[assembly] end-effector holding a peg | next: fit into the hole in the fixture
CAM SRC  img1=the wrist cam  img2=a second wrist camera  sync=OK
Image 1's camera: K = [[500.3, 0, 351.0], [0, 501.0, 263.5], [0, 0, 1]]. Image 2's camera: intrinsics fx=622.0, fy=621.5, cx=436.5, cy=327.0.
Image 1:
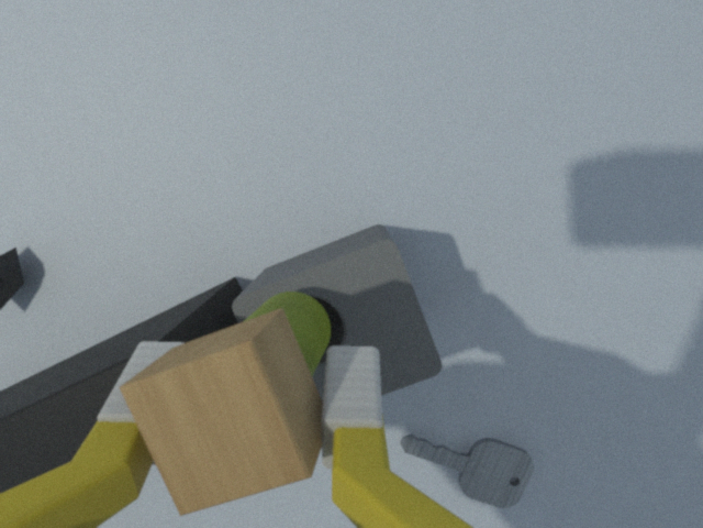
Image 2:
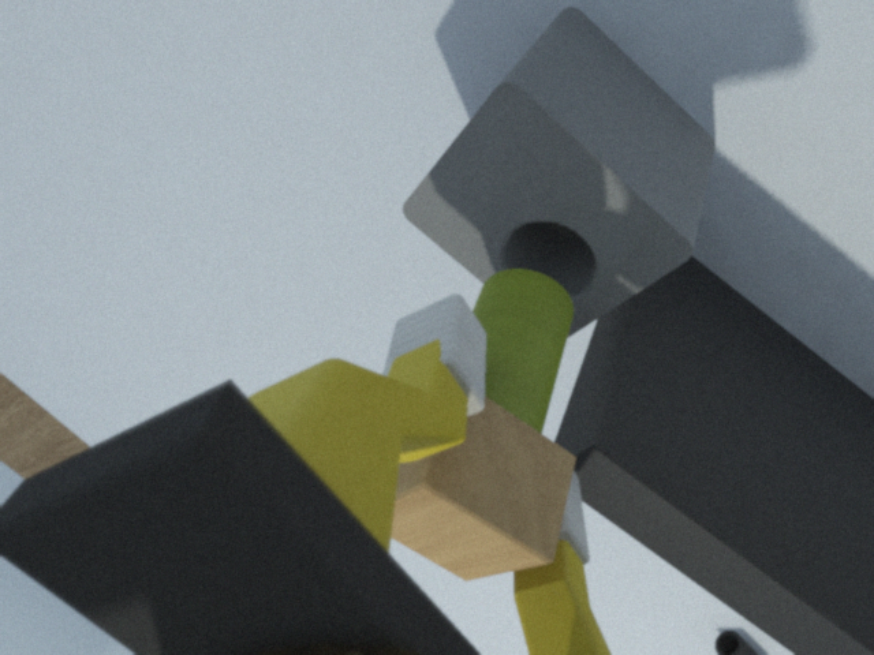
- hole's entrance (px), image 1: (307, 332)
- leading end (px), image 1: (293, 328)
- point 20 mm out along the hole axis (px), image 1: (300, 356)
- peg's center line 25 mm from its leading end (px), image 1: (266, 363)
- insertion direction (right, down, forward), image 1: [0.01, -0.17, 0.99]
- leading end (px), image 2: (526, 304)
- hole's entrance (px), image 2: (547, 263)
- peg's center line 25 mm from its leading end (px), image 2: (495, 395)
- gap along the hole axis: 9.4 mm
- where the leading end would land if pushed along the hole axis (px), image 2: (538, 278)
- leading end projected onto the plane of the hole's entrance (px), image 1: (297, 318)
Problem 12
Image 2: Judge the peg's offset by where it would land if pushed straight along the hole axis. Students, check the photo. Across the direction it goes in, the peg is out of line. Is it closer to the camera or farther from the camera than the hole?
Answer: Farther
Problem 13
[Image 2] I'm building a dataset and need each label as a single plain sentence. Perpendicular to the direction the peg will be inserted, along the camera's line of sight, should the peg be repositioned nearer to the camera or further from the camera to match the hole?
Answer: It should be repositioned nearer to the camera.
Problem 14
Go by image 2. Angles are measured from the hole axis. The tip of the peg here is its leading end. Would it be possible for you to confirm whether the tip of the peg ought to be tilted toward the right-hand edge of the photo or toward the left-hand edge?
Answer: It ought to be tilted toward the right-hand edge.
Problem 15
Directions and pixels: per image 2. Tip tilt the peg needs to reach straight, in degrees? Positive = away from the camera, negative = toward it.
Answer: +4°
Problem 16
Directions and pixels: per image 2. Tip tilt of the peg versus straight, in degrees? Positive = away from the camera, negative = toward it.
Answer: -4°
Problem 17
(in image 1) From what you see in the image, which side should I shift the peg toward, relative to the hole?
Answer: The right
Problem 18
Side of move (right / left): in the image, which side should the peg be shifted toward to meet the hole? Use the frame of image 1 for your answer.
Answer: Right
